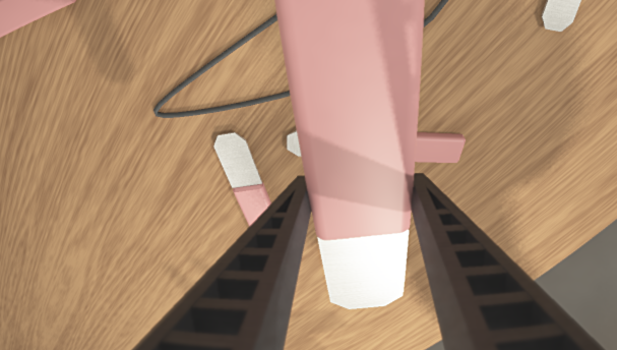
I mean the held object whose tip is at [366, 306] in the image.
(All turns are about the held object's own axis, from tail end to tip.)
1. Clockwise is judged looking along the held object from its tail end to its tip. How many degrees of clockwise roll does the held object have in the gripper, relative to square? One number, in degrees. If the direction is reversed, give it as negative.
-4
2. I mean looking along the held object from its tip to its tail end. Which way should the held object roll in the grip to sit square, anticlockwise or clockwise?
anticlockwise
